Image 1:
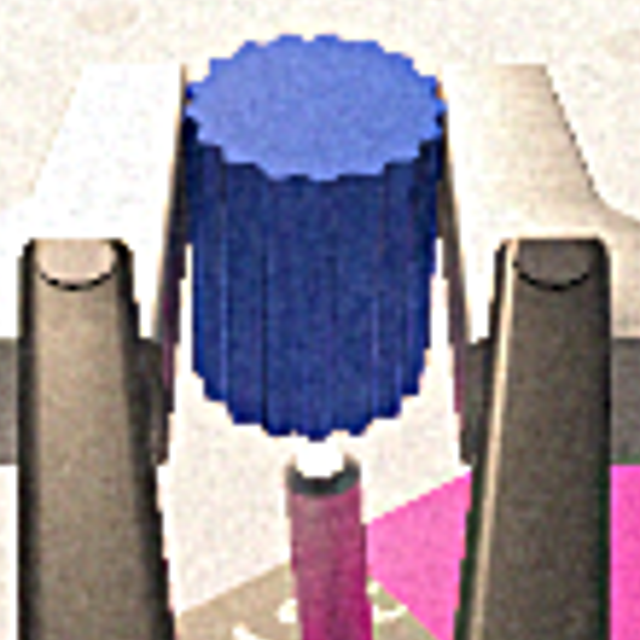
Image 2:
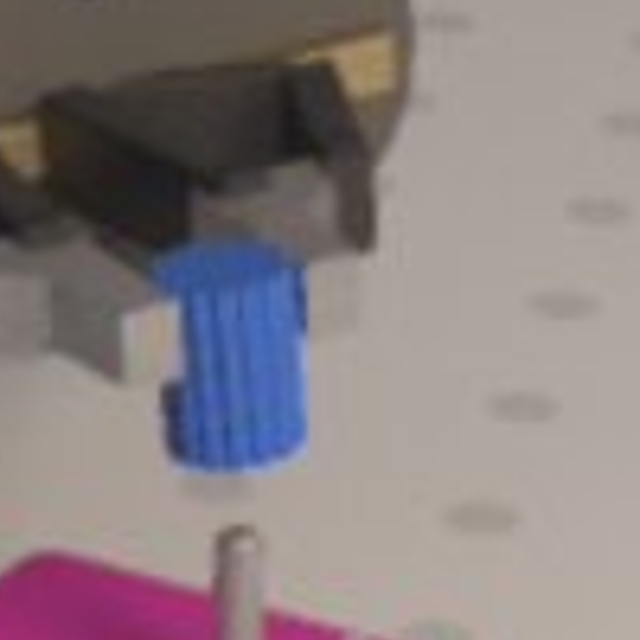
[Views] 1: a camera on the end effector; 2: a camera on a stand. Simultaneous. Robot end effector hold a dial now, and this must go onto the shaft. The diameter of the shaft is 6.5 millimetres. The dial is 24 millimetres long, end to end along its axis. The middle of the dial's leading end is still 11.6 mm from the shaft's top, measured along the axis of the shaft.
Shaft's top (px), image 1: [320, 459]
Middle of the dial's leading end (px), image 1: [309, 359]
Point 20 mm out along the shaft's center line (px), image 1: [301, 257]
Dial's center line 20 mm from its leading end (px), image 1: [314, 148]
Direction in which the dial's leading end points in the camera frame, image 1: [-0.02, 0.80, 0.60]
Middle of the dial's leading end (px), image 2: [236, 443]
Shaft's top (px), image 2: [239, 530]
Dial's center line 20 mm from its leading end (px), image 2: [222, 296]
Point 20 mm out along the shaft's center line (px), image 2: [245, 388]
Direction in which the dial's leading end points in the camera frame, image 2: [0.11, 0.89, 0.44]
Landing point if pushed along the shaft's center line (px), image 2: [233, 525]
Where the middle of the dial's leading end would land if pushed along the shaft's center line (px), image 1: [320, 473]

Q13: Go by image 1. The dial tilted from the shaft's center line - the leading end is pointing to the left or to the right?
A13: Left

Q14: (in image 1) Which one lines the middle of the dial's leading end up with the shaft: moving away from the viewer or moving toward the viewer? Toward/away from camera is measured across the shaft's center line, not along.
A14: Away

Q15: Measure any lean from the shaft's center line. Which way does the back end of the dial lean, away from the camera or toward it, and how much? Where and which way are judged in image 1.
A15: Toward the camera, 5 degrees.

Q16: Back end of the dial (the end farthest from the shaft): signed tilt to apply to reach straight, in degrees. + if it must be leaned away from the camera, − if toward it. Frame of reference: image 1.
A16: 5°
